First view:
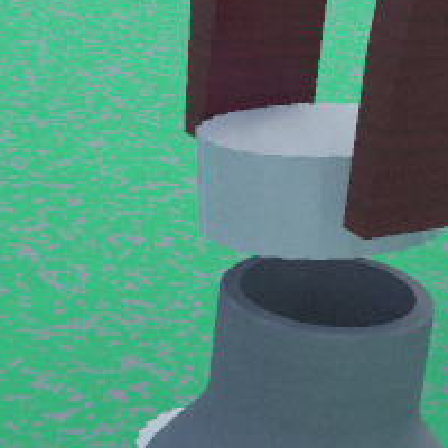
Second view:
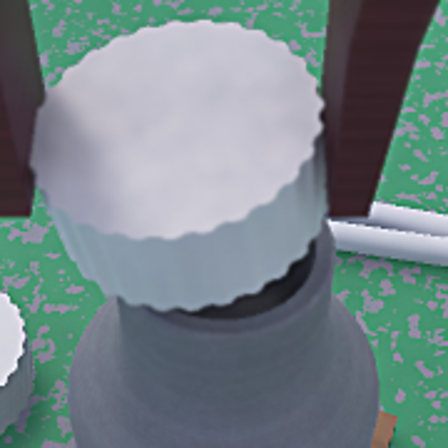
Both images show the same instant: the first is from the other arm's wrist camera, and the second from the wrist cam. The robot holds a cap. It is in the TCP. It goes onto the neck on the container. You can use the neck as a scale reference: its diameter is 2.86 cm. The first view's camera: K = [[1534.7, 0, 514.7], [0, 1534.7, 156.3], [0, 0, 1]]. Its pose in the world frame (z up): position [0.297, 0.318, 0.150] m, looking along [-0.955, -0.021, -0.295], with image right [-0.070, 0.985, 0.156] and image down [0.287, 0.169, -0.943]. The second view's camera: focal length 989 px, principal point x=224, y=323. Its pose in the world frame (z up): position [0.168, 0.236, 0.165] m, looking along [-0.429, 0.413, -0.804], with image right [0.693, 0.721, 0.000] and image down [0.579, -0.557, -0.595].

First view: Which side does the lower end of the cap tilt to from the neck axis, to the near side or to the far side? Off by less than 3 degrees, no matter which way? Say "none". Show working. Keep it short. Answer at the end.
If it were straight, the cap would be seen about 69° from end-on
It's seen about 74° from end-on
Its rear end leans 74 - 69 = 5° to the far side, so its lower end points to the near side
Answer: near side

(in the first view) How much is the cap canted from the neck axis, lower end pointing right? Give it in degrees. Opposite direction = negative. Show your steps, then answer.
Lower end at x=324, y=223
10 mm back along its center line: x=323, y=150
If it were straight, that would be at x=333, y=152
The difference has a component of 10.0 px left
At about 7.67 px/mm, that's 10.0 / 7.67 = 1.3 mm
Its rear end leans asin(1.3 / 10) = 7° that way, so its lower end points right
Answer: 7

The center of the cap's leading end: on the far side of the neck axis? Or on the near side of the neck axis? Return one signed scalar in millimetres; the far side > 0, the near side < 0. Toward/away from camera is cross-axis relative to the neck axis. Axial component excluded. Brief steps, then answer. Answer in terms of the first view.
The first view: lower end at x=324, y=223, neck at x=328, y=289
The second view: lower end at x=193, y=197, neck at x=223, y=246
Let g be the gap along the axis, d the offset away from the first view's camera, and s the offset to the right in the first view
s ≈ -1.7 mm
In the first view it looks 8.7 mm out along the axis: 0.92 g + 0.39 d = 8.7
In the second view it looks -3.7 mm across the axis (right is positive): -0.79 d + 0.62 s = -3.7
Solving: g = 8.0 mm, d = 3.3 mm
Answer: 3.3
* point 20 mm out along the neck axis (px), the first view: x=347, y=147
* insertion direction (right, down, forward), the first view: [-0.16, 0.94, 0.29]
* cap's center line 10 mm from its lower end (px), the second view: x=178, y=140
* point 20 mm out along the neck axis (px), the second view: x=223, y=127
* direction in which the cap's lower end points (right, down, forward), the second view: [0.14, 0.54, 0.83]
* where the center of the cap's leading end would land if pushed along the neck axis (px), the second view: x=194, y=241
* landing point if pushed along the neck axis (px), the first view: x=317, y=278
